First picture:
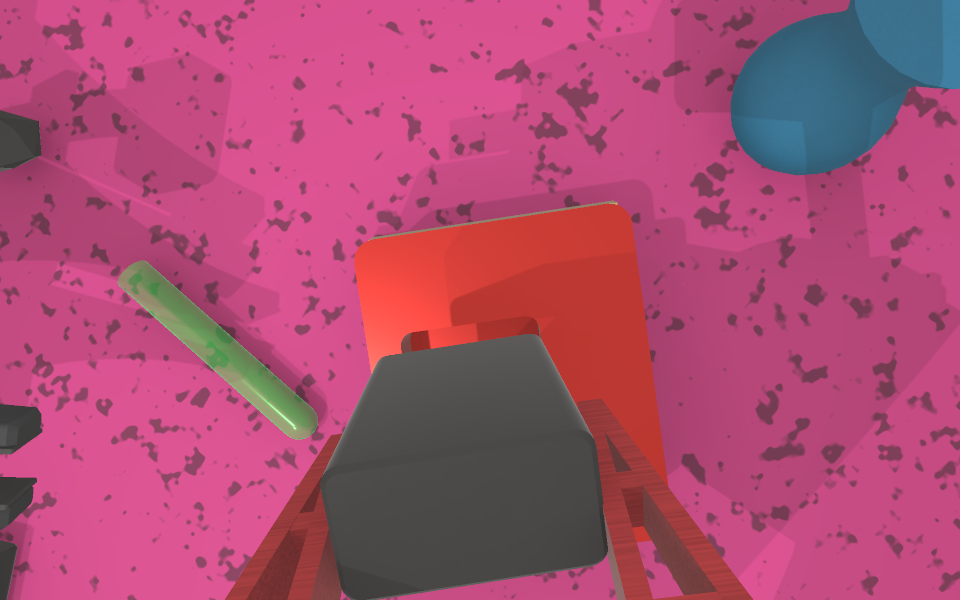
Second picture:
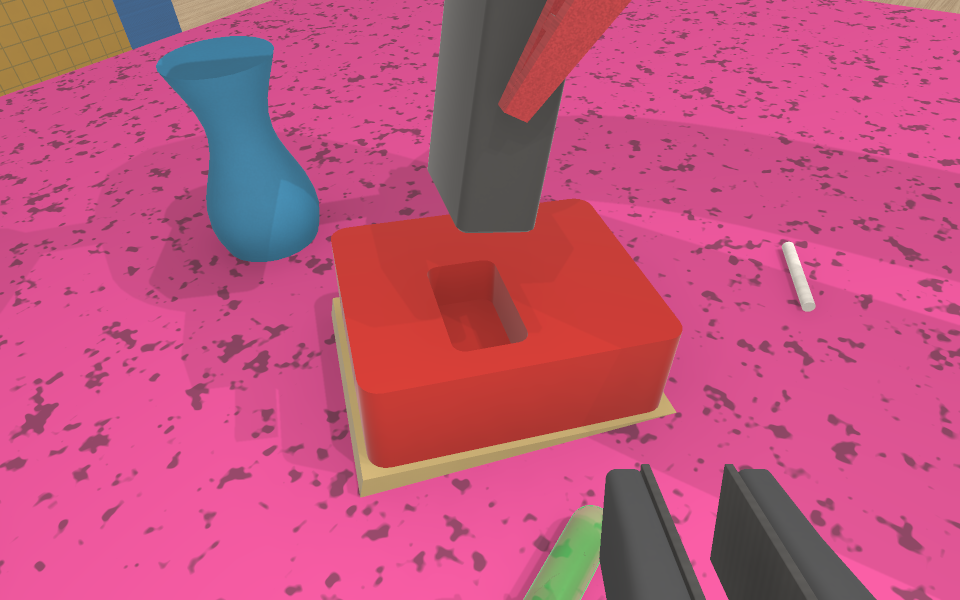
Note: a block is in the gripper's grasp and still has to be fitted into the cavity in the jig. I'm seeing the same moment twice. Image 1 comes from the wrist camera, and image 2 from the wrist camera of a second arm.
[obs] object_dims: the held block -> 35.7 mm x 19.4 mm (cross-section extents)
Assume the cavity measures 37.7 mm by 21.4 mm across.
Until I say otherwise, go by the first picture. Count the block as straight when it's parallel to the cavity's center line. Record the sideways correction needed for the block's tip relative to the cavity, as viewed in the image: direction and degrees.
Right, 4.8°
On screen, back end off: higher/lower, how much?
Lower, 7.0°
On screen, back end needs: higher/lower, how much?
Higher, 7.0°
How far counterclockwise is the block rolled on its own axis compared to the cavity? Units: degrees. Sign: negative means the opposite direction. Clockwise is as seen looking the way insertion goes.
0.0
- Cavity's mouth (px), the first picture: (473, 363)
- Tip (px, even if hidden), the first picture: (464, 387)
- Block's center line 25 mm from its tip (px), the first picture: (465, 431)
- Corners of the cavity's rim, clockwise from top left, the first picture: (398, 334), (537, 314), (549, 393), (410, 412)
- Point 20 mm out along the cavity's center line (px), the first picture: (468, 376)
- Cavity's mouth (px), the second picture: (475, 302)
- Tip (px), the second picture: (477, 199)
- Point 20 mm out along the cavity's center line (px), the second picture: (476, 245)
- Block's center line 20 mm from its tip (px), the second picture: (488, 122)
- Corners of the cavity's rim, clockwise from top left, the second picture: (425, 268), (492, 258), (531, 339), (454, 353)
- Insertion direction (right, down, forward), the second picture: [-0.03, 0.76, 0.65]
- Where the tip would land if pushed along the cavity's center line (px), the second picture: (474, 301)
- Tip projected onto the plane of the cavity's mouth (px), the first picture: (474, 363)
